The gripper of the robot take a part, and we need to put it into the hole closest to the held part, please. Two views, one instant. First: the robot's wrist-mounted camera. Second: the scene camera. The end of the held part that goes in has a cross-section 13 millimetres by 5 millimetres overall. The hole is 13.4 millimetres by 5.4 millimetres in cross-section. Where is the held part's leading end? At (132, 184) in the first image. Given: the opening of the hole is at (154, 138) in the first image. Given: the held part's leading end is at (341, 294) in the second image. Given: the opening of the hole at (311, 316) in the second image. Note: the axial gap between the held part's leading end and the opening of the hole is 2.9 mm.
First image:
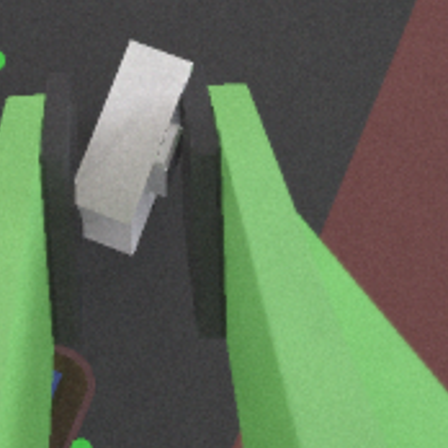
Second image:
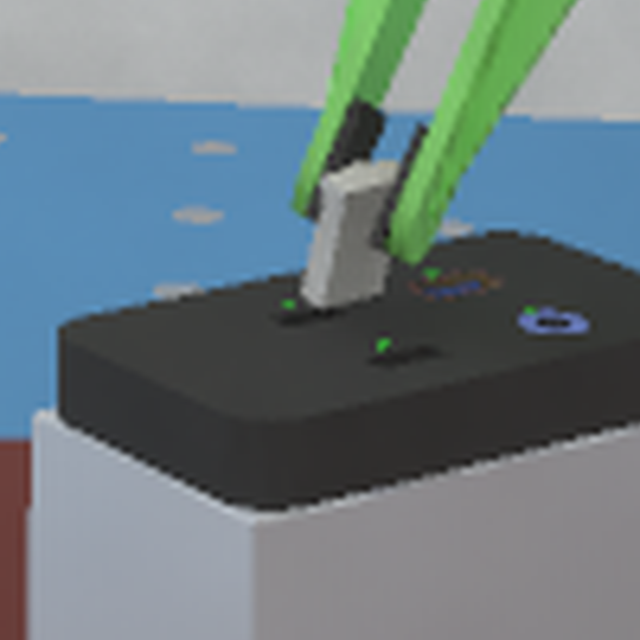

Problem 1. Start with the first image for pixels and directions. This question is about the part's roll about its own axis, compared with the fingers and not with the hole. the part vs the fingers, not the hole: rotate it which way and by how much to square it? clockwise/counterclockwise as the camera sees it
counterclockwise, 24°
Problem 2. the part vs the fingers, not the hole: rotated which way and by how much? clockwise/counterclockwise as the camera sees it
clockwise, 24°
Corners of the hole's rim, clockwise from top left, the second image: (267, 318), (332, 304), (354, 313), (289, 327)
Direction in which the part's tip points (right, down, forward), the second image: [-0.11, 0.89, 0.44]
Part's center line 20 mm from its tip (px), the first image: (130, 138)
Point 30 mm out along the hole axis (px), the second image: (314, 137)
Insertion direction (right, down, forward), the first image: [-0.18, 0.09, 0.98]
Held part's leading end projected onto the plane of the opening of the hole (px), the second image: (340, 311)
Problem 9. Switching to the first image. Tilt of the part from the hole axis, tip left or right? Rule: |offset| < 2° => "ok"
Right
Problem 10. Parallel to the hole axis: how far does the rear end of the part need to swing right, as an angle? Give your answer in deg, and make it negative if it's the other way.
15
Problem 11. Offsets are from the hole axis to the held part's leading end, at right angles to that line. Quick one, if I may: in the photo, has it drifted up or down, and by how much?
Down, 4.7 mm
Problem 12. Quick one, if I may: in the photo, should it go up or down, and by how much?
Up, 4.7 mm
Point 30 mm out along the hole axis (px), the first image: (253, 110)
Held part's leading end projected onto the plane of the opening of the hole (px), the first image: (125, 185)
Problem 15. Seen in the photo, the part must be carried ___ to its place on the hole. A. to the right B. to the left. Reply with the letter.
A
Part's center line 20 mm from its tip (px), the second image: (364, 190)
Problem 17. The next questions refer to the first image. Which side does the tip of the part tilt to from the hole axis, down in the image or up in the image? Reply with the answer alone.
Down
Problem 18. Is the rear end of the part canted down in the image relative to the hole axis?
No
